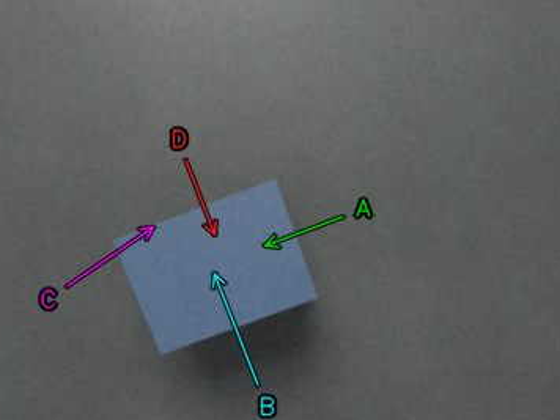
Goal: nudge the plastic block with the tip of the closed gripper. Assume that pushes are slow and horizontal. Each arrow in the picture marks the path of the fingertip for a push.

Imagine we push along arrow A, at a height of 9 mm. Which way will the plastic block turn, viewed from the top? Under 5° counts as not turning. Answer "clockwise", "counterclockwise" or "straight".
straight

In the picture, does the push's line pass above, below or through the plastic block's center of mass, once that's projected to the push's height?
Through it

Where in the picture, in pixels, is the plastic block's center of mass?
[222, 263]

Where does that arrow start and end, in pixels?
From [343, 216] to [265, 245]
